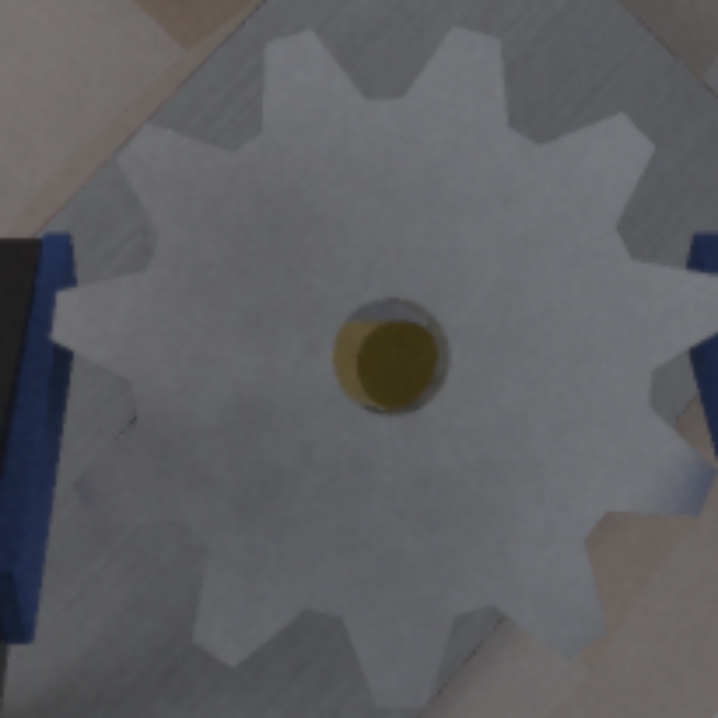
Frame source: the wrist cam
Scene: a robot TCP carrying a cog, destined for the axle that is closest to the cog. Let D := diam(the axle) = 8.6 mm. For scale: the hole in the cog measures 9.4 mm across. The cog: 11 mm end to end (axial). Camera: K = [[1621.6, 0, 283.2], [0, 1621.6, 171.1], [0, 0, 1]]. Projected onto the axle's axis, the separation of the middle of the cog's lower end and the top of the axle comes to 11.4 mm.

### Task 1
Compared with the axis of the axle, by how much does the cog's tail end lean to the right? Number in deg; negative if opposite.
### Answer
-7.4

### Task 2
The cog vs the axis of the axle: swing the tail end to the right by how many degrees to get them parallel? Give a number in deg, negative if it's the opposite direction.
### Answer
7.4

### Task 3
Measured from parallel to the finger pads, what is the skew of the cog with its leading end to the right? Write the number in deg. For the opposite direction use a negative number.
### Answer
0.0

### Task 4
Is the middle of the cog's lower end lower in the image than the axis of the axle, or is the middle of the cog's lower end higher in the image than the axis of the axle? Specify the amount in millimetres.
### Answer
Higher, 1.1 mm

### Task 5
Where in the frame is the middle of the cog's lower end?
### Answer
x=383, y=355

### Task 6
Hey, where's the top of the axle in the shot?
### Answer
x=401, y=365

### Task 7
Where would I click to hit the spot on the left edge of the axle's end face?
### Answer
x=356, y=365

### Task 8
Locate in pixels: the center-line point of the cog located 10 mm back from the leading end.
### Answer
x=390, y=356

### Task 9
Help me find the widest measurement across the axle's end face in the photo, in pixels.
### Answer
91 px

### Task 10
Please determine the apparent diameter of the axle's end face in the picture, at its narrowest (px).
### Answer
88 px

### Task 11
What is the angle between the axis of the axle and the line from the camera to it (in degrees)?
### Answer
11.6 degrees

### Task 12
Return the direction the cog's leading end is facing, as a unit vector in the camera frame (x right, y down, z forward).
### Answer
[0.00, 0.10, 0.99]

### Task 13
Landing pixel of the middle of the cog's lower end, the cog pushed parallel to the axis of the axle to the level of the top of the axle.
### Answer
x=360, y=353

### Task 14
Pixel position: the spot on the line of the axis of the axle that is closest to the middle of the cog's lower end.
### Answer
x=427, y=368
